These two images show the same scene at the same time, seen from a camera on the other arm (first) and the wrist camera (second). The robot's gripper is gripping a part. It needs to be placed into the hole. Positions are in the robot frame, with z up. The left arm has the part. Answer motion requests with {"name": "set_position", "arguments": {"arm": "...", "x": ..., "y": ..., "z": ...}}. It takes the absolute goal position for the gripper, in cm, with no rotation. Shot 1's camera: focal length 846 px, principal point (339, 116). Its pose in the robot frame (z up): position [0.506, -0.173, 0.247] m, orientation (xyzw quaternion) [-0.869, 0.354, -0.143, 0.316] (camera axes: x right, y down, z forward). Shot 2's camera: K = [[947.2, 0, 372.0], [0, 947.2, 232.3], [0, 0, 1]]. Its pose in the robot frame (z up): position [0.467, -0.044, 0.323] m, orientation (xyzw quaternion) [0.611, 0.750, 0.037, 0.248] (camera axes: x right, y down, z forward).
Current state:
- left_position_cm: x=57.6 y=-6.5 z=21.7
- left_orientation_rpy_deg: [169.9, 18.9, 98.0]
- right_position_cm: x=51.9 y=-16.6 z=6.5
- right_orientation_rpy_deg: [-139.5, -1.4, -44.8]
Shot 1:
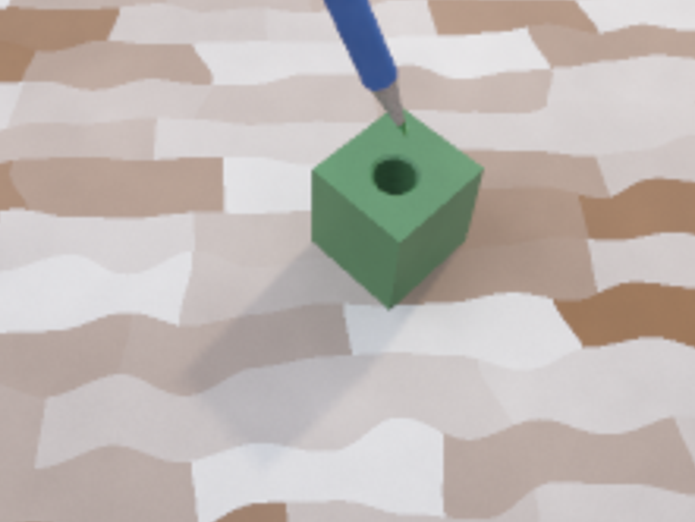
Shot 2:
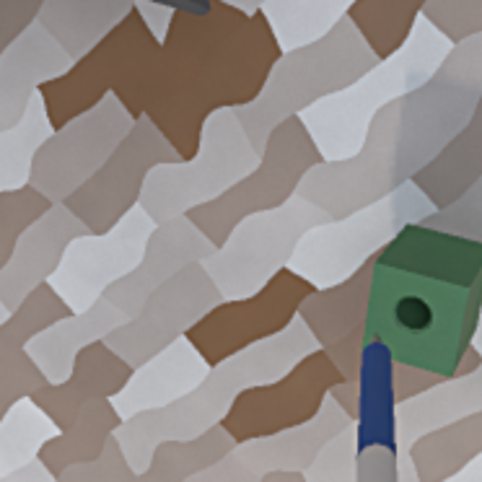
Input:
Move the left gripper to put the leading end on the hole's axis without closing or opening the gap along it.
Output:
{"name": "set_position", "arguments": {"arm": "left", "x": 58.0, "y": -6.1, "z": 21.7}}
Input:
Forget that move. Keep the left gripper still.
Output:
{"name": "set_position", "arguments": {"arm": "left", "x": 57.6, "y": -6.5, "z": 21.7}}
